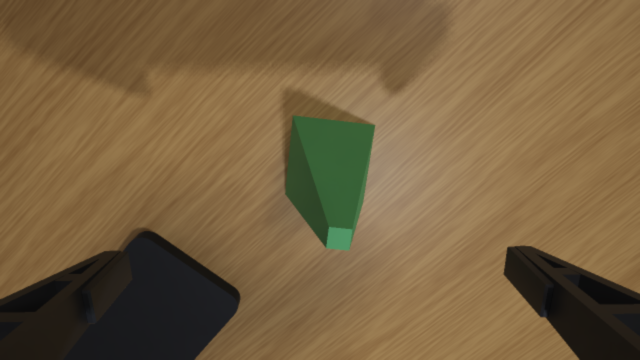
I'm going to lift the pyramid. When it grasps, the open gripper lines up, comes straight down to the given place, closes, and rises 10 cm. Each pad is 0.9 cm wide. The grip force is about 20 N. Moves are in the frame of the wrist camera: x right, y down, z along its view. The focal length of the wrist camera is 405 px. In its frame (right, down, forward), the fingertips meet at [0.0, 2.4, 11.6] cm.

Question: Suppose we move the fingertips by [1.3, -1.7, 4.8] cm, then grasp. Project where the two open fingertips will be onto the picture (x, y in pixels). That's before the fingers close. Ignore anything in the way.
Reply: [218, 198] and [482, 195]

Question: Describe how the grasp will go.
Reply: It's held firmly, and lifts cleanly.
